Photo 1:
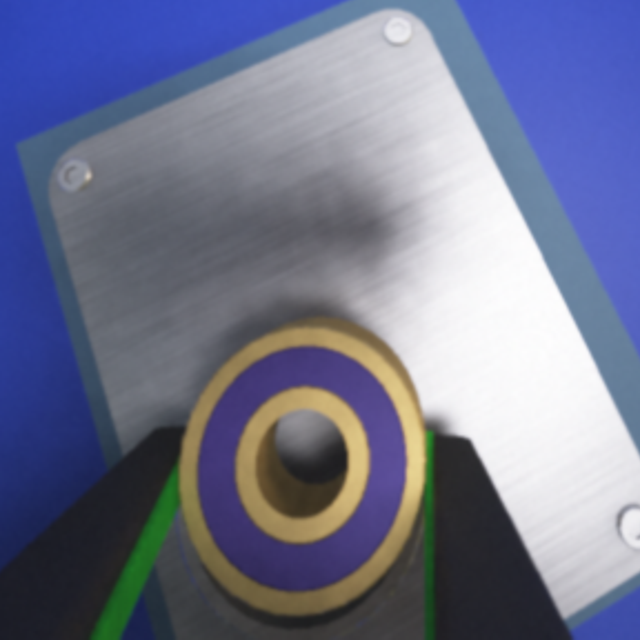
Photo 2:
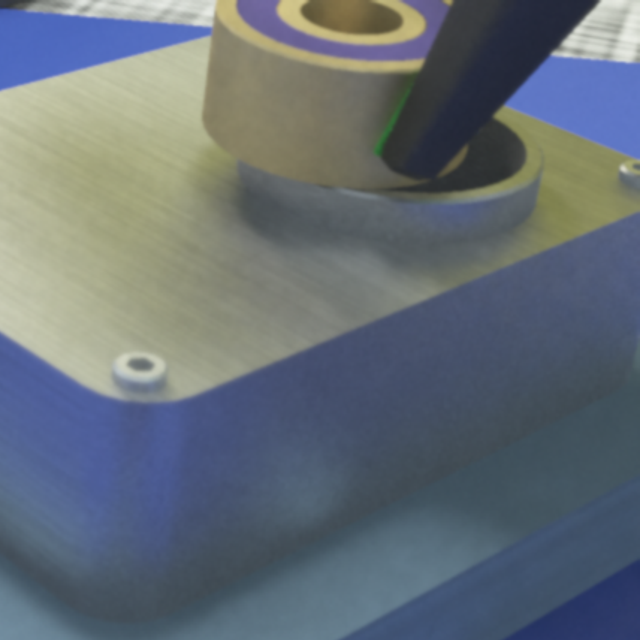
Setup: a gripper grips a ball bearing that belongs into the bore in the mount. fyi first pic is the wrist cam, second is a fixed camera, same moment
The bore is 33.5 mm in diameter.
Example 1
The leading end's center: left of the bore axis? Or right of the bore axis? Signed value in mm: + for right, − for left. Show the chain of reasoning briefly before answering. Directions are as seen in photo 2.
Leading end at (333,128), bore at (391,136)
Gap along the axis ≈ 0.7 mm
Pushed straight in, it lands at (332,133)
Its miss has a component of 59.0 px left
Scale that way ≈ 8.05 px/mm
Offset = 59.0 / 8.05 = 7.3 mm
Answer: -7.3
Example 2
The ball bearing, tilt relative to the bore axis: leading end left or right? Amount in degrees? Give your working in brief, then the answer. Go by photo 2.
Leading end at (333,128)
10 mm back along its center line: (345,54)
If it were straight, that would be at (344,53)
The difference has a component of 1.3 px right
At about 8.22 px/mm, that's 1.3 / 8.22 = 0.2 mm
Its back end leans asin(0.2 / 10) = 1° that way, so its leading end points left
Answer: 1° left
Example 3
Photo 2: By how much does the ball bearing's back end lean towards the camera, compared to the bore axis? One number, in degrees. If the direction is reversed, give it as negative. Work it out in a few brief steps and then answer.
If it were straight, the ball bearing would be seen about 68° from end-on
It's seen about 66° from end-on
Its back end leans 68 - 66 = 2° towards the camera, so its leading end points away from the camera
Answer: 2
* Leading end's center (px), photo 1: (316,436)
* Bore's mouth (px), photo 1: (302,490)
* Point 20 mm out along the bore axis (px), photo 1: (283,539)
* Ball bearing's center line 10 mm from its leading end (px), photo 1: (307,452)
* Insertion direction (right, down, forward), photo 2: [-0.05, 0.86, 0.50]
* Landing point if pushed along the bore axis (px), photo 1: (317,435)
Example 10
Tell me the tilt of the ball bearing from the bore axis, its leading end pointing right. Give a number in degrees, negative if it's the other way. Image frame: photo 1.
2
